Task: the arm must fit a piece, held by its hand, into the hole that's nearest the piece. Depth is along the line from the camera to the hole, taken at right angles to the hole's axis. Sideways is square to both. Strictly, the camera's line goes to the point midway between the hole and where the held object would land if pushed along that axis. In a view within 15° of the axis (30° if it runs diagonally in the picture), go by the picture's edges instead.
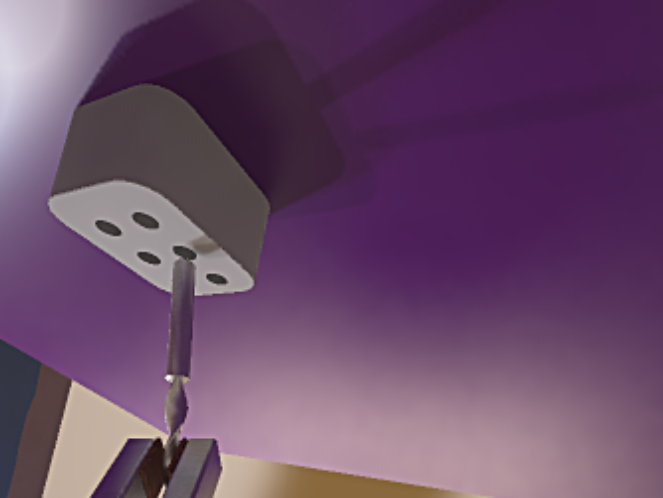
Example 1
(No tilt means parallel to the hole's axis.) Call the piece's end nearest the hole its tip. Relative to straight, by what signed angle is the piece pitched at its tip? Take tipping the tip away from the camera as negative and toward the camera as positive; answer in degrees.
-5°
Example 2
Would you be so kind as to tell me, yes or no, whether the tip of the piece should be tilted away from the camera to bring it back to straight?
No
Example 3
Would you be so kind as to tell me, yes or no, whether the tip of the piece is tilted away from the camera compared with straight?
Yes
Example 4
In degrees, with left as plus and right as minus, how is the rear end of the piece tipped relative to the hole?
-8°
